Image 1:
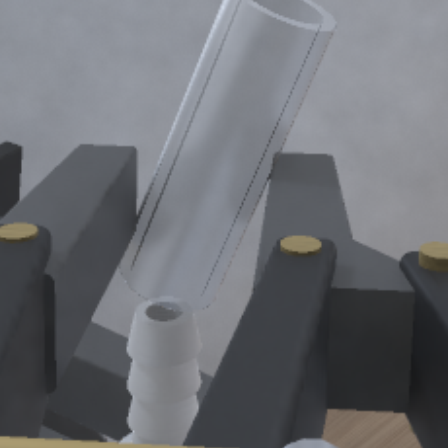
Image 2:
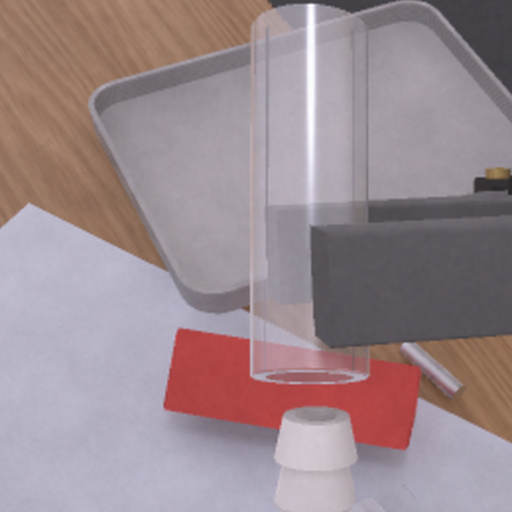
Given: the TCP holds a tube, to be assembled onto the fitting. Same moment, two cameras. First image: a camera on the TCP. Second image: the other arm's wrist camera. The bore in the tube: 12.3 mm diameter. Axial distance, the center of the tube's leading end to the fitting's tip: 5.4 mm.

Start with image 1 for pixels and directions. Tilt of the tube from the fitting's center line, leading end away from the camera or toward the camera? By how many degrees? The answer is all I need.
8° away
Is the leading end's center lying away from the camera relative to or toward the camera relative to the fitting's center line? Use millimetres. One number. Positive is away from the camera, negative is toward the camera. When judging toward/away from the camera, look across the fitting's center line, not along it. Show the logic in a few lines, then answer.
Image 1: leading end at (168, 277), fitting at (164, 311)
Image 2: leading end at (309, 377), fitting at (316, 415)
Let g be the gap along the axis, d the offset away from image 1's camera, and s the offset to the right in image 1
s ≈ 0.6 mm
In image 1 it looks 5.1 mm out along the axis: 0.87 g + 0.49 d = 5.1
In image 2 it looks -1.0 mm across the axis (right is positive): -0.92 d - 0.39 s = -1.0
Solving: g = 5.4 mm, d = 0.8 mm
So: 0.8
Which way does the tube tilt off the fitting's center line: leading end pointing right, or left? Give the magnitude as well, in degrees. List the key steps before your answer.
Leading end at (168, 277)
30 mm back along its center line: (236, 116)
If it were straight, that would be at (168, 95)
The difference has a component of 67.4 px right
At about 6.69 px/mm, that's 67.4 / 6.69 = 10.1 mm
Its tail end leans asin(10.1 / 30) = 20° that way, so its leading end points left
So: 20° left
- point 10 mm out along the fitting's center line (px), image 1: (164, 253)
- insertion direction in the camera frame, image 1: [-0.03, 0.97, 0.23]
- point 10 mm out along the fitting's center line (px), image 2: (317, 345)
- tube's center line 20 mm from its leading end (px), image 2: (309, 235)
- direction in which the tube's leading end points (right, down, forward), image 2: [0.00, 1.00, -0.04]
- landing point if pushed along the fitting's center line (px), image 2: (309, 414)
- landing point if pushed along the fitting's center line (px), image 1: (168, 308)
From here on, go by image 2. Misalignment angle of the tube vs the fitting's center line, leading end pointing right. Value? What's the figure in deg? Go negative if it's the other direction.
1
